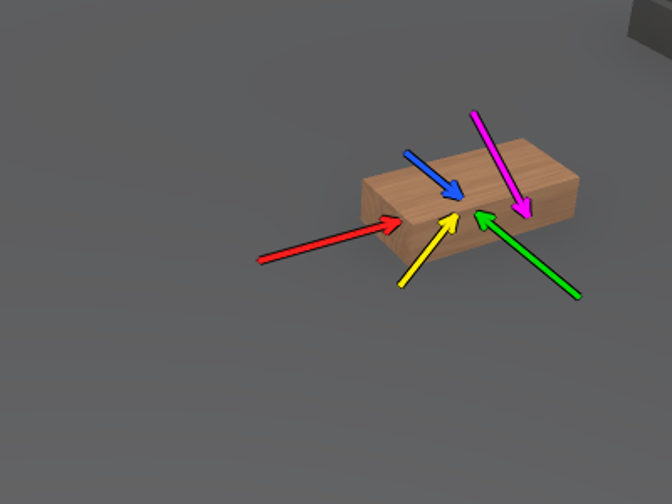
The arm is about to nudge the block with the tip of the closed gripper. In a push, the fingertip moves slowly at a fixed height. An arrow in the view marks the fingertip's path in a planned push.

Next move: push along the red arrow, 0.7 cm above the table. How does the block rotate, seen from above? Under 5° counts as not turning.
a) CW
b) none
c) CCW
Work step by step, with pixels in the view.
The push goes from (260, 260) to (397, 221).
In the view, it goes mostly right.
The center of mass is at (470, 198).
The push's line passes through the center of mass.
Pushing right, through the center of mass, slides it with almost no turn.
Answer: b
